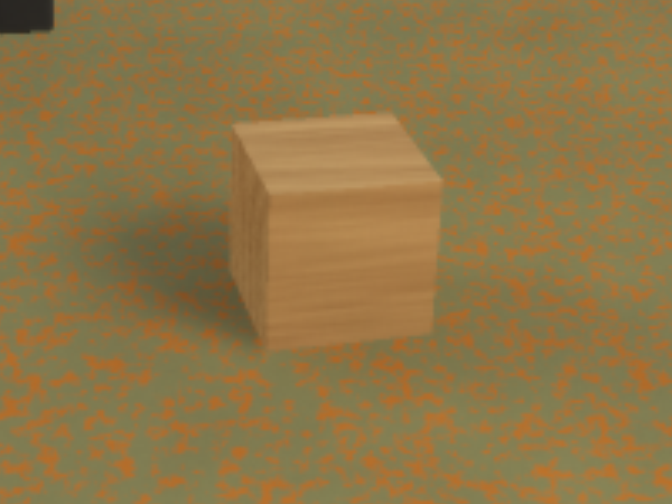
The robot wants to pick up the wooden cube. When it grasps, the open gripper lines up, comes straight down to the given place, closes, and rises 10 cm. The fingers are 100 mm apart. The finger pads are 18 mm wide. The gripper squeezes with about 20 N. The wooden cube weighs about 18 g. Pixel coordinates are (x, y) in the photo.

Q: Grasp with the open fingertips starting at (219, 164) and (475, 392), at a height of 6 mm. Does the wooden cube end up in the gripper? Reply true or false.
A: true
